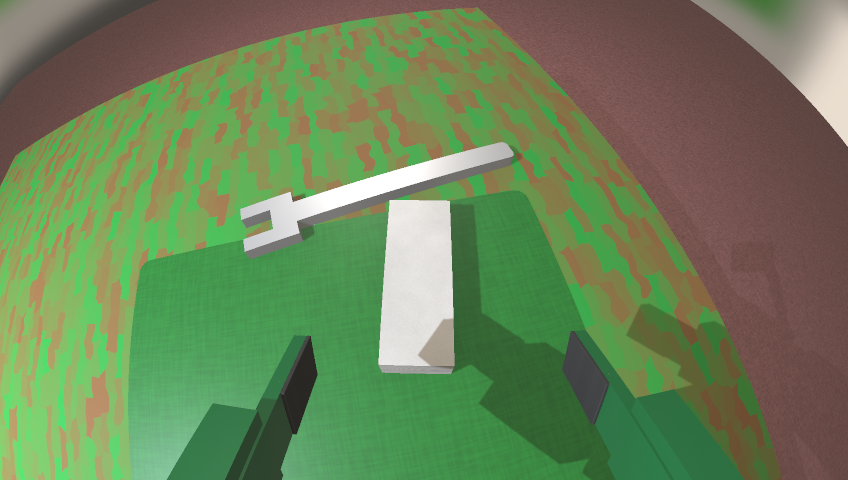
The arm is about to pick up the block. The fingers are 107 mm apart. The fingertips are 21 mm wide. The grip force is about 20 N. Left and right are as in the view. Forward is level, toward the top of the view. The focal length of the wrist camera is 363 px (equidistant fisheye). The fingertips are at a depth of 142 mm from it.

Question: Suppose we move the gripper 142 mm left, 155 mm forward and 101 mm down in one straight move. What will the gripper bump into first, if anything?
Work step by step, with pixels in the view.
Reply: Path of the gripper's tip: [443, 357] to [275, 207]
Height above the table: 88 mm to -13 mm
After 130 mm, a finger hits the block at [396, 260].
Answer: The block

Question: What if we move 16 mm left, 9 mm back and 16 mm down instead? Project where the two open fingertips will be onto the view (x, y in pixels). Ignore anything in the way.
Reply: [288, 381] and [523, 381]

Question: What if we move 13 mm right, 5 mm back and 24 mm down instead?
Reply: [353, 379] and [572, 370]

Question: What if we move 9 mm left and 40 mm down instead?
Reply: [319, 373] and [523, 371]

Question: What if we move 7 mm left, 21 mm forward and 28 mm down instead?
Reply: [320, 328] and [528, 326]

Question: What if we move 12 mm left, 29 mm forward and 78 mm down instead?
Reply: [333, 340] and [499, 339]

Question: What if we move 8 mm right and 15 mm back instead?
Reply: [330, 391] and [587, 381]

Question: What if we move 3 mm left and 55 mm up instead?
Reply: [255, 306] and [621, 301]

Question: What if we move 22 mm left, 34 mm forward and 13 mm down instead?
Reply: [287, 293] and [504, 293]
